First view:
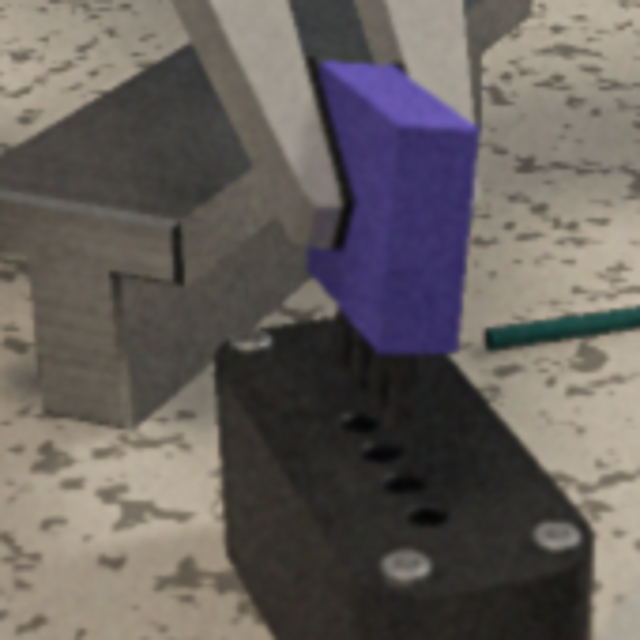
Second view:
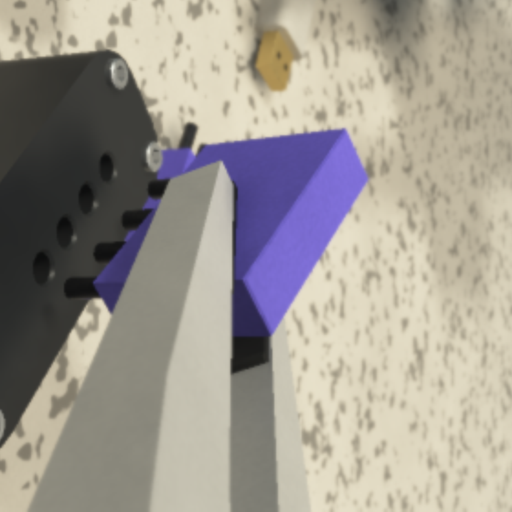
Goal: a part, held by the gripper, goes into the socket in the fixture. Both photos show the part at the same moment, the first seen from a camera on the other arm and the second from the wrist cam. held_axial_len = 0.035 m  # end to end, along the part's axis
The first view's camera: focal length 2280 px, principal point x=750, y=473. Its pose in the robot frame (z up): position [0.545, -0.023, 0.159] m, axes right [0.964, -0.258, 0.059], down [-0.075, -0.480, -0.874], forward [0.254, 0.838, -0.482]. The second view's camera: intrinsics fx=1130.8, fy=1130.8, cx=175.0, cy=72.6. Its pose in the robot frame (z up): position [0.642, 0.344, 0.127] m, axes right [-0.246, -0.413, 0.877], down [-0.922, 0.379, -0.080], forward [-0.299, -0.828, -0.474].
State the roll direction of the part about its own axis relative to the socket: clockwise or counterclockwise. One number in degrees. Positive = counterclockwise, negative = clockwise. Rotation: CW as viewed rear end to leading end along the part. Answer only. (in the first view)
-3.8
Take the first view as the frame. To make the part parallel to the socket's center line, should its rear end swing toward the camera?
yes
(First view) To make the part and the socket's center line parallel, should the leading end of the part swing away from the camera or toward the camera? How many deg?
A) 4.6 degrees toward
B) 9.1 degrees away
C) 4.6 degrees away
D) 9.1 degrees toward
B
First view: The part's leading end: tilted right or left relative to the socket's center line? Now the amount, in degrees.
left, 5.8 degrees
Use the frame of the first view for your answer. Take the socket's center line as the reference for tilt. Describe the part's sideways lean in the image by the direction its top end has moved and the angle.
Right, 5.8°
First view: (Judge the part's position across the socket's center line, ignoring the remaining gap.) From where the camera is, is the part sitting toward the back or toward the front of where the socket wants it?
back
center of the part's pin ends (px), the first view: x=371, y=393
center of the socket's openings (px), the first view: x=392, y=466
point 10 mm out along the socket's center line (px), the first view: x=391, y=390
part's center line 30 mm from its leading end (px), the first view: x=392, y=140
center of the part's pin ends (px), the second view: x=114, y=236
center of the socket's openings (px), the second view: x=77, y=215
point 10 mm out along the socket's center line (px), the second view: x=132, y=214
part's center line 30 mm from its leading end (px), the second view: x=279, y=227
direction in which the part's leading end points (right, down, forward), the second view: [-0.77, 0.13, 0.62]
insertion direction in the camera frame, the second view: [-0.88, 0.08, 0.47]
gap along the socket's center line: 0.8 cm
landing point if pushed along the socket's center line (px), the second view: x=70, y=237
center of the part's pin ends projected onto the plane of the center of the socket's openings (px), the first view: x=372, y=454
